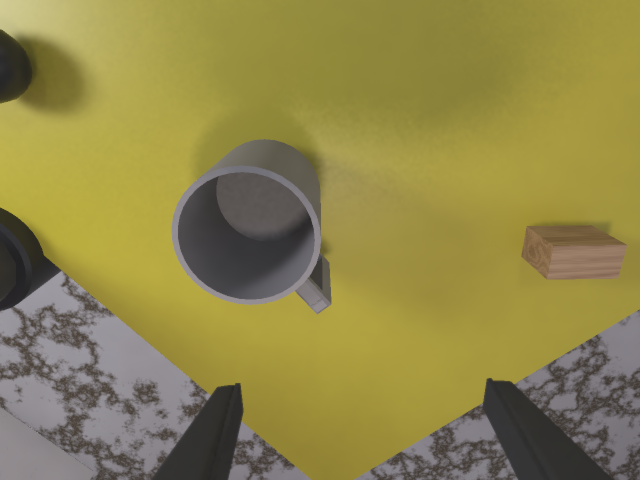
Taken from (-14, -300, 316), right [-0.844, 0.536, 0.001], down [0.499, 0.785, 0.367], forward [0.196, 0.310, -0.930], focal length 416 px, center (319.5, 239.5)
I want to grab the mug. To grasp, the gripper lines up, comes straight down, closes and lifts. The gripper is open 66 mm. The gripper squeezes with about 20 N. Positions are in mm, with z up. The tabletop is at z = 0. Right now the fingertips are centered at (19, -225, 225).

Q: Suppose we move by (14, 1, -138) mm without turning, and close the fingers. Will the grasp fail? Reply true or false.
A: false

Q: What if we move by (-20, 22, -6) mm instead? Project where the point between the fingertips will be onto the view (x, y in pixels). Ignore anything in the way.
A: (457, 402)

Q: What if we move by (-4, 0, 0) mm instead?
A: (375, 388)
